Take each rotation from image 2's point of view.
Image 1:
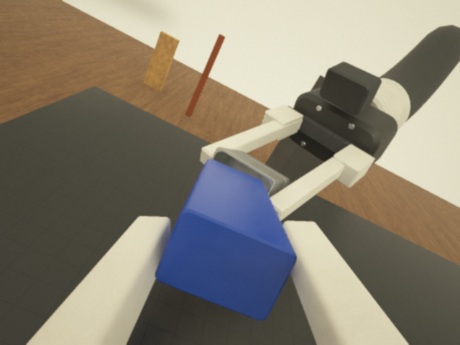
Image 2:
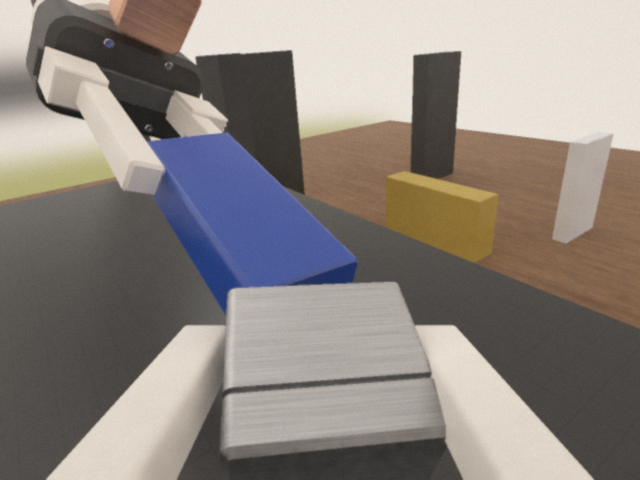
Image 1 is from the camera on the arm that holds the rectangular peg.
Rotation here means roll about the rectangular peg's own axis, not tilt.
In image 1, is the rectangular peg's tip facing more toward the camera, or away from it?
Away

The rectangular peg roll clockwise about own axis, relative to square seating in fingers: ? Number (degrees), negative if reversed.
-22

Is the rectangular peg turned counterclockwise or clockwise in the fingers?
Counterclockwise
